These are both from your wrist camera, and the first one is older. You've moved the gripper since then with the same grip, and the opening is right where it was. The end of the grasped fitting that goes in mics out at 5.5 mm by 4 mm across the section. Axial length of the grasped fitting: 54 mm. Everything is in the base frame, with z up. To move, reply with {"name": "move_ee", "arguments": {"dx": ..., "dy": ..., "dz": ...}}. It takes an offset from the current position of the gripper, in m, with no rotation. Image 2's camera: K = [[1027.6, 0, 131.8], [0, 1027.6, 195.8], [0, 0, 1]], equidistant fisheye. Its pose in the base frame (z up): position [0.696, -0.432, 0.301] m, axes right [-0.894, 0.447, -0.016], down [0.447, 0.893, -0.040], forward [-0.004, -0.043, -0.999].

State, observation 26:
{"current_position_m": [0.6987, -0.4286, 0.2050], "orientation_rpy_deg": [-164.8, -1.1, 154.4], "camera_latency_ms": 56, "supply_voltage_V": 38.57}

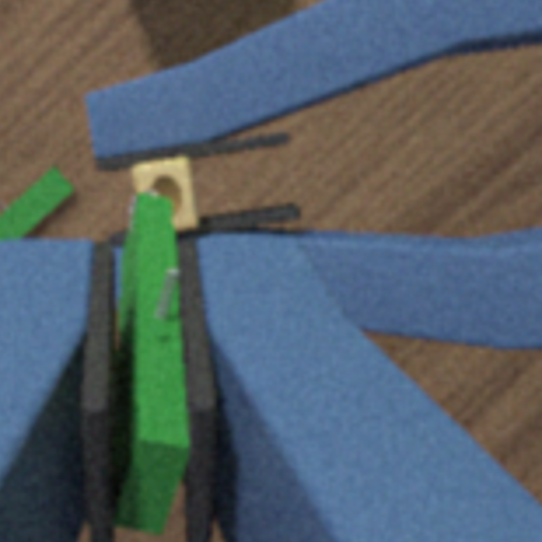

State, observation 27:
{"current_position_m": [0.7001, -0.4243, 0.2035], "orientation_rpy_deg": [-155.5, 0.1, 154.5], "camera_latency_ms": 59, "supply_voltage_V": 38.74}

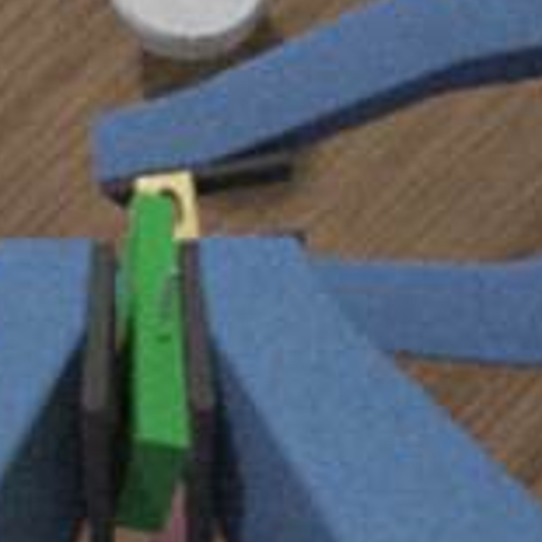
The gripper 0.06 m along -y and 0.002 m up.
{"name": "move_ee", "arguments": {"dx": 0.0000, "dy": -0.0600, "dz": 0.0020}}
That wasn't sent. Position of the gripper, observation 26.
[0.6987, -0.4286, 0.2050]
